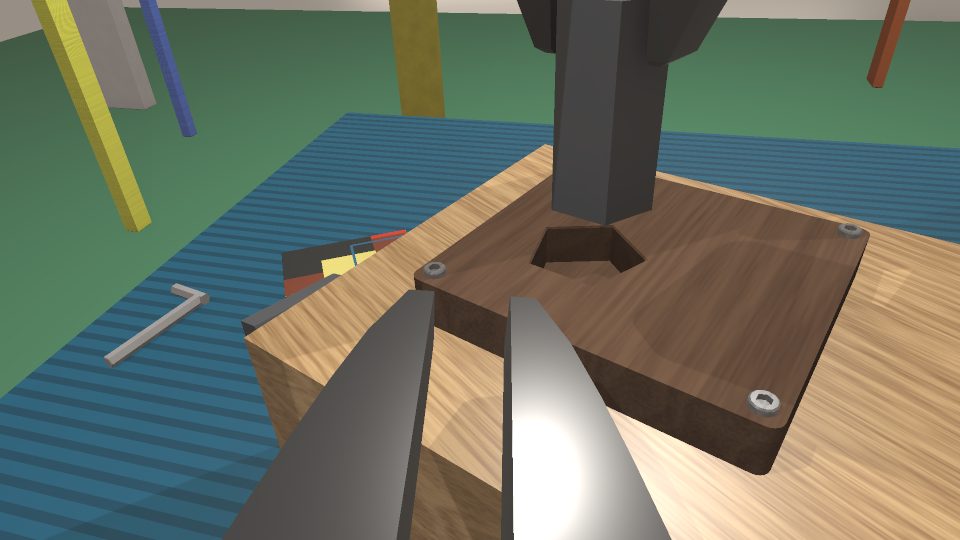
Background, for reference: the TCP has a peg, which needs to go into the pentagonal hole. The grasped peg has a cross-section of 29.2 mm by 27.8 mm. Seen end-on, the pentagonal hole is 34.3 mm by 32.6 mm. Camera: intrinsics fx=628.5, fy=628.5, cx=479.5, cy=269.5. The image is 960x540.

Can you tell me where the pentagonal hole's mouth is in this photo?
(585, 250)
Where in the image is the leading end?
(599, 203)
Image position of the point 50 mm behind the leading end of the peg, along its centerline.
(611, 27)
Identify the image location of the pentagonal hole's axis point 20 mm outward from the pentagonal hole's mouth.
(589, 192)
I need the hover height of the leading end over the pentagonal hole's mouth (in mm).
13 mm
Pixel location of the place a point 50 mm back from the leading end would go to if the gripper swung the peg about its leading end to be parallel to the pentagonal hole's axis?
(612, 30)
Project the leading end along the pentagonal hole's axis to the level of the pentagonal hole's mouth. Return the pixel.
(596, 241)
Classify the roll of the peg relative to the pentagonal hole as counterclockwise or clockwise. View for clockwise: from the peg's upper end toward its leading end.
clockwise
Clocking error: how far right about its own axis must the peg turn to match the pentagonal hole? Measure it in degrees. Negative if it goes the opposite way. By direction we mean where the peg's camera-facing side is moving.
2.9
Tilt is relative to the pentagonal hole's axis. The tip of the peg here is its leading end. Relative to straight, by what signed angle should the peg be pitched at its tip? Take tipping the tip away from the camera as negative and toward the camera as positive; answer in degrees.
-4.2°
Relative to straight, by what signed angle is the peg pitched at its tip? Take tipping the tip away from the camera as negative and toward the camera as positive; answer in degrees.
+4.2°
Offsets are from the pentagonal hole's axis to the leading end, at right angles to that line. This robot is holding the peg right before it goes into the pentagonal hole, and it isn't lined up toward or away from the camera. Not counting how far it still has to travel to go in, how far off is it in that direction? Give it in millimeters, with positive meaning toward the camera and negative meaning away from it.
-6 mm
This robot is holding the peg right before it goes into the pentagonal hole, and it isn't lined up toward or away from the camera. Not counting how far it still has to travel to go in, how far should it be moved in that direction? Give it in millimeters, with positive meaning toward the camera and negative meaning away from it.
+6 mm
